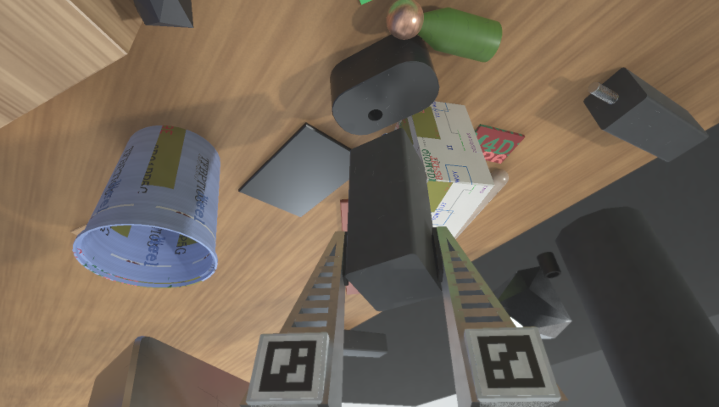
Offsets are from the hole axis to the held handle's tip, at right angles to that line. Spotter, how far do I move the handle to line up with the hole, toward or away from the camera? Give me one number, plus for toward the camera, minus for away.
+3 mm
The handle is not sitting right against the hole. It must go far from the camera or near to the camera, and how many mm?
Near to the camera, by 3 mm.
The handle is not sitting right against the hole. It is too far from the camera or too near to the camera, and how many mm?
Too far from the camera, by 3 mm.
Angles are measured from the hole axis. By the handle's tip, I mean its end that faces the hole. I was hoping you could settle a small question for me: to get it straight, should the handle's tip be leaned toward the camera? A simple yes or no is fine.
Yes
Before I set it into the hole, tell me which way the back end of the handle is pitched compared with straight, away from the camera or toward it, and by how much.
Toward the camera by 11°
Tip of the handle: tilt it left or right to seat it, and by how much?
Left by 4°
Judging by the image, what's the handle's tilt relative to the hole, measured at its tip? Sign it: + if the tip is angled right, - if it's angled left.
4°
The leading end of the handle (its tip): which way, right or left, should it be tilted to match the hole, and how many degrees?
Left, 4°
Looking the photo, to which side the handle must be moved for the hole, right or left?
Left
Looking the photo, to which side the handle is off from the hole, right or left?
Right
